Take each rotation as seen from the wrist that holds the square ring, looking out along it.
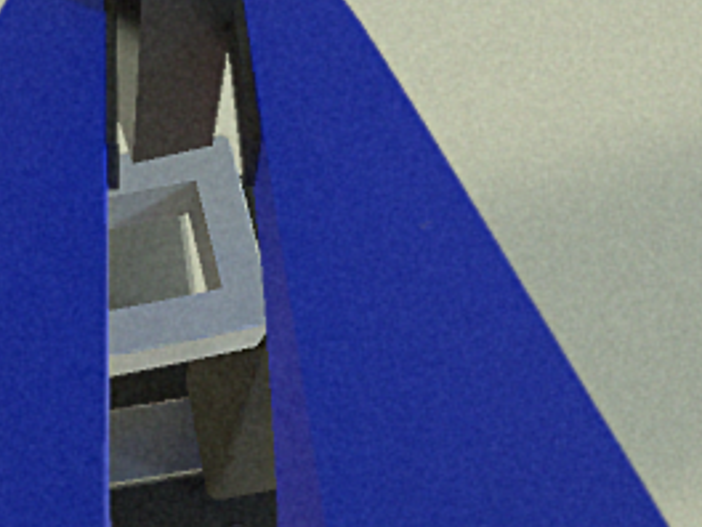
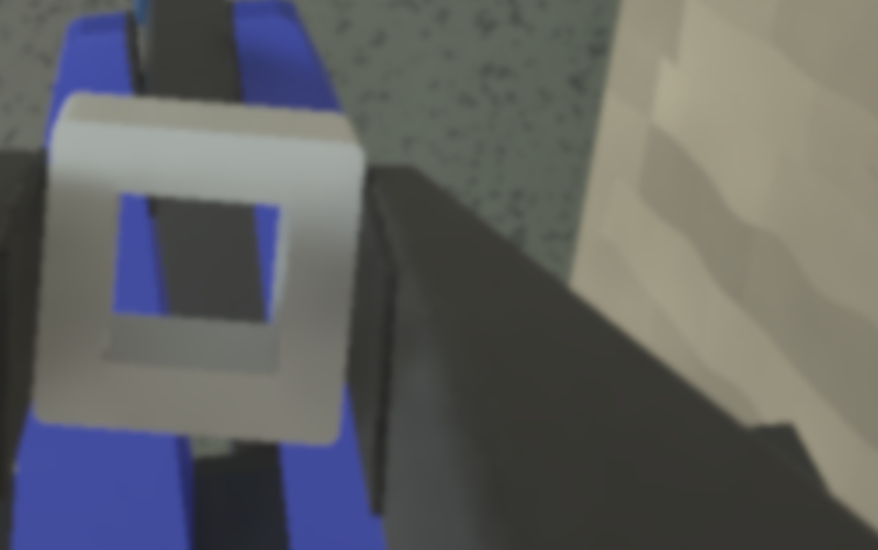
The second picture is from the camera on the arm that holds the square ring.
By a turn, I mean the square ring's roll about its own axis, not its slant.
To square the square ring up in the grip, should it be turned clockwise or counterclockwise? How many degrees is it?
2° counterclockwise

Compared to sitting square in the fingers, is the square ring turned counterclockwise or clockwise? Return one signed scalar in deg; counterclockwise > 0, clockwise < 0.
-2
